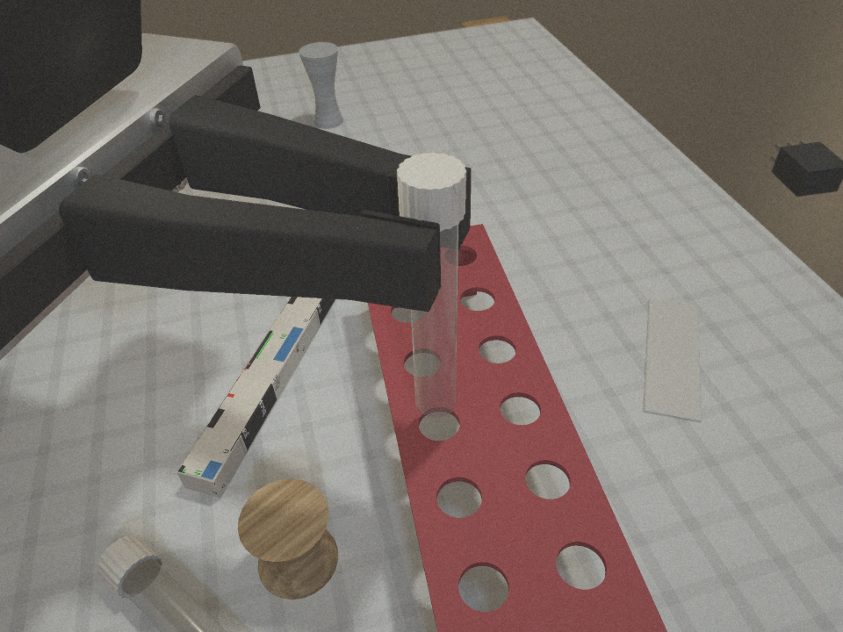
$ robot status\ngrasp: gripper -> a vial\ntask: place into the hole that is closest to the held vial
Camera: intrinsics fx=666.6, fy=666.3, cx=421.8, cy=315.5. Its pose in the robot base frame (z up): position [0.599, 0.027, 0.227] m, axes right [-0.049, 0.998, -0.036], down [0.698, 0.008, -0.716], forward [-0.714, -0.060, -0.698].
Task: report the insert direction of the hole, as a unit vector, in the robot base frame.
[0.00, 0.00, -1.00]
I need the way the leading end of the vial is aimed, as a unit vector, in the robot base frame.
[0.01, -0.01, -1.00]
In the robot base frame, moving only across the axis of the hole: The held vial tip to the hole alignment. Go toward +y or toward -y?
+y
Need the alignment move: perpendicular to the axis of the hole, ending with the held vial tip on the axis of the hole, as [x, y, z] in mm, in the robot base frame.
[0.2, 1.0, 0.0]
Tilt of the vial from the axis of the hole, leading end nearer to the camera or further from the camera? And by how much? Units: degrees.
0°
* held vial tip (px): [435, 403]
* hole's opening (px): [439, 423]
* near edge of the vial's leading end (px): [436, 417]
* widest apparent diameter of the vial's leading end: 36 px
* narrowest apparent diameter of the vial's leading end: 28 px
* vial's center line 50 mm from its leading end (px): [433, 291]
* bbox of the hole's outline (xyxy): [418, 407, 459, 440]
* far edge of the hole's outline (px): [438, 407]
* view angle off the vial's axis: 39°
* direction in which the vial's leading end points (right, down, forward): [0.02, 0.72, 0.69]
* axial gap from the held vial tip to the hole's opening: 10.9 mm
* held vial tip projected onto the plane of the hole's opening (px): [436, 423]
